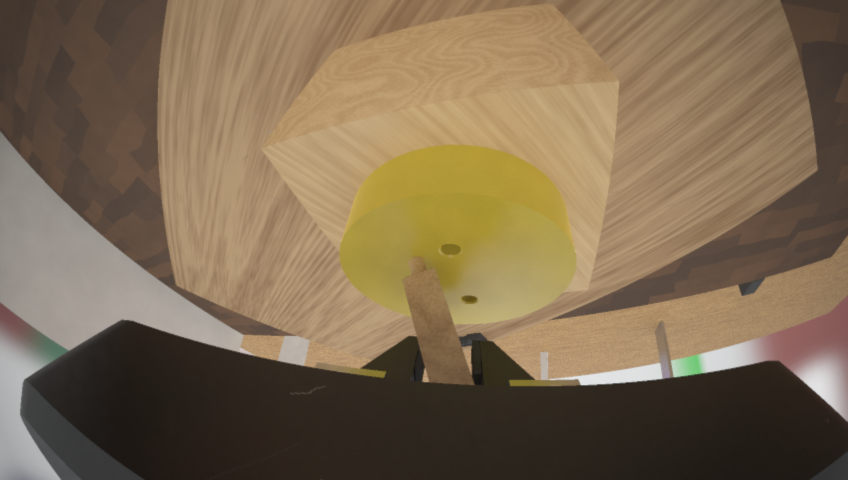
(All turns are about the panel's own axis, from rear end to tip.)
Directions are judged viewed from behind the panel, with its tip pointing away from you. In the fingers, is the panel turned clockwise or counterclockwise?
Counterclockwise

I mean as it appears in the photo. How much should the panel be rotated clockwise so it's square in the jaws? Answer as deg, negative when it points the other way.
10

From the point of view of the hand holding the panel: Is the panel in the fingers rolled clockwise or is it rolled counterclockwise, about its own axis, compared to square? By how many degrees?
Counterclockwise, 10°

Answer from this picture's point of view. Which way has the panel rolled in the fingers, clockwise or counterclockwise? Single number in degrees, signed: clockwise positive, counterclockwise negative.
-10
